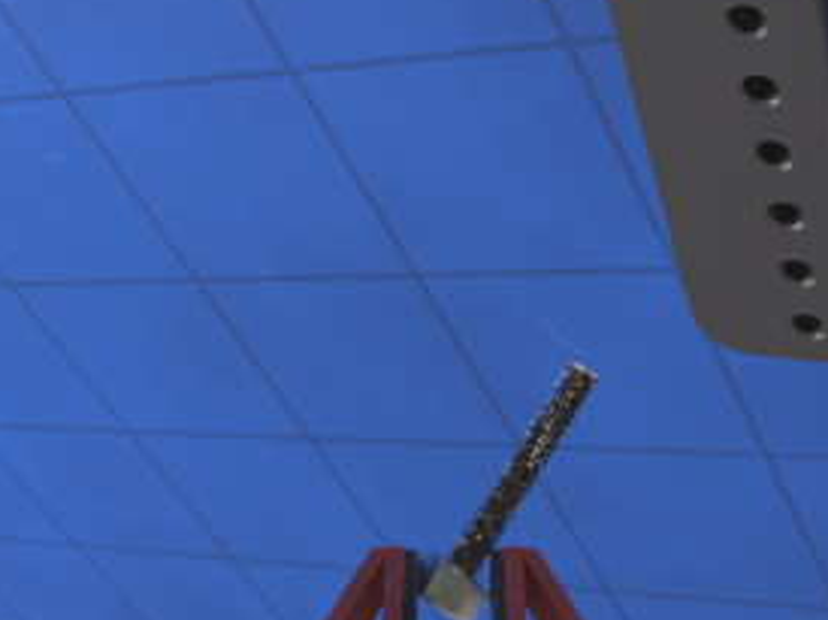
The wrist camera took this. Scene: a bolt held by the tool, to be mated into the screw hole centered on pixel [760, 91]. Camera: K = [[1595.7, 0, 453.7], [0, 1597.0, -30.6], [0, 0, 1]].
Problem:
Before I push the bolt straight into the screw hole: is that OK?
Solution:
Not yet. Swing the bolt's rear end 16° right and 30° toward the camera, pivoting on its tip. Shift the bolt 9.3 mm right and 0.8 mm toward the camera. Then push it straight in.
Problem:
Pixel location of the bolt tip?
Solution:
x=587, y=369
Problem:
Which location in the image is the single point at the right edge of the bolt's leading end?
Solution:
x=603, y=380
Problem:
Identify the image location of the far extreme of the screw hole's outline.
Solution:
x=756, y=103
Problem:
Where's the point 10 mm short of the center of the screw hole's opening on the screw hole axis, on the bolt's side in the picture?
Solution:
x=743, y=153
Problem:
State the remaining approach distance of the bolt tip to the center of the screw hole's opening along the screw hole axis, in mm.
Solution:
42.8 mm
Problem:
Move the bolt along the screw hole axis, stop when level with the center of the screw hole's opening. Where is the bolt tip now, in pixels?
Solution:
x=681, y=72
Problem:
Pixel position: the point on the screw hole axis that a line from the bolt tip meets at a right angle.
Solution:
x=680, y=395
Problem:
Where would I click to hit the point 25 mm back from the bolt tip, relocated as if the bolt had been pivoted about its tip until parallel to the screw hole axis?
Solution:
x=513, y=601
